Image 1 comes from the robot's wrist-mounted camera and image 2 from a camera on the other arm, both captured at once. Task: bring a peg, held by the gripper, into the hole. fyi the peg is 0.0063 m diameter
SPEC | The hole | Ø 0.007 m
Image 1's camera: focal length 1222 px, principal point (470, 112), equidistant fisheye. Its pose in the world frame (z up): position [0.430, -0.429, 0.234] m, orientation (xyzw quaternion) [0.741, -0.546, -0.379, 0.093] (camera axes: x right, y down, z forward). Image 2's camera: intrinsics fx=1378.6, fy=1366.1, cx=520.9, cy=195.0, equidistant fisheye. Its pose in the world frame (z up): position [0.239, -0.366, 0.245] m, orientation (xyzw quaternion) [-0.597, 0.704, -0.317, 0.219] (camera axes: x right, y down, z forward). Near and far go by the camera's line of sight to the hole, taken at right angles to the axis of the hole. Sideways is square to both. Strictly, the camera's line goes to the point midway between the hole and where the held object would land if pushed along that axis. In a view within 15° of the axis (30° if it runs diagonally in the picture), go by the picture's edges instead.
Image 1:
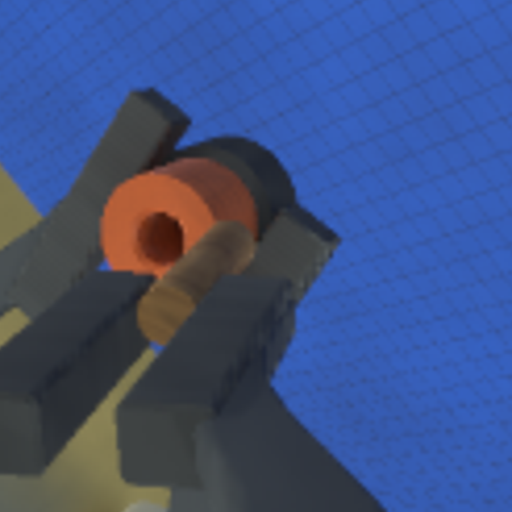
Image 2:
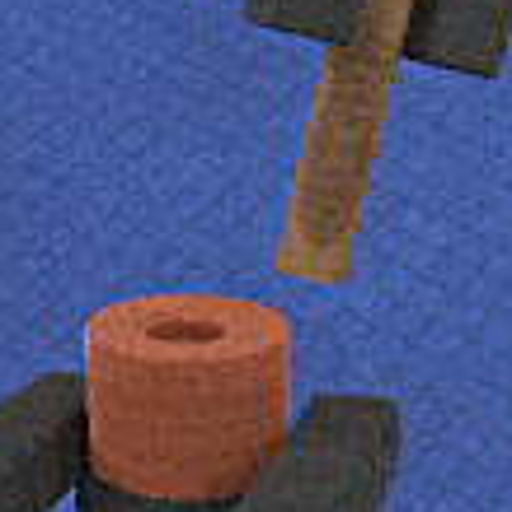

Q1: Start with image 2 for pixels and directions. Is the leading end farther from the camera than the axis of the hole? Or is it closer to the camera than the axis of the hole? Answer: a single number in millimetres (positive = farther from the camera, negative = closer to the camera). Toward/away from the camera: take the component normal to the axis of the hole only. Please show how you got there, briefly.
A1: Image 2: leading end at (309, 273), hole at (186, 326)
Image 1: leading end at (230, 244), hole at (158, 240)
Let g be the gap along the axis, d the offset away from image 2's camera, and s the offset to the right in image 2
s ≈ 10.5 mm
In image 2 it looks 4.6 mm out along the axis: 0.95 g + 0.33 d - 0.02 s = 4.6
In image 1 it looks -7.6 mm out along the axis: 0.53 g - 0.63 d - 0.58 s = -7.6
Solving: g = 3.3 mm, d = 5.2 mm
So: 5.2
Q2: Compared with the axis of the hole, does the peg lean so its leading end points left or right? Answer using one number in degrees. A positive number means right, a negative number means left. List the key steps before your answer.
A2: Leading end at (309, 273)
20 mm back along its center line: (363, 50)
If it were straight, that would be at (316, 46)
The difference has a component of 48.9 px right
At about 11.79 px/mm, that's 48.9 / 11.79 = 4.1 mm
Its tail end leans asin(4.1 / 20) = 12° that way, so its leading end points left
So: -12
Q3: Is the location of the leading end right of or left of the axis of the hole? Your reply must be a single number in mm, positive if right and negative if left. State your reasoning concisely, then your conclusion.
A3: Leading end at (309, 273), hole at (186, 326)
Gap along the axis ≈ 3.2 mm
Pushed straight in, it lands at (308, 308)
Its miss has a component of 121.7 px right
Scale that way ≈ 11.63 px/mm
Offset = 121.7 / 11.63 = 10.5 mm
So: 10.5
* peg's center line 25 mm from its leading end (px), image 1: (178, 304)
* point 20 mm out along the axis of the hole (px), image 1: (75, 279)
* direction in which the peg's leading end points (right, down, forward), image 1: [0.02, -0.14, 0.99]
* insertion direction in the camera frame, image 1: [0.24, -0.13, 0.96]
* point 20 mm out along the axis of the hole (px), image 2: (187, 90)
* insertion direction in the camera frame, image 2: [-0.06, 0.97, 0.23]
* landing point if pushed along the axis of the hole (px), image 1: (241, 238)
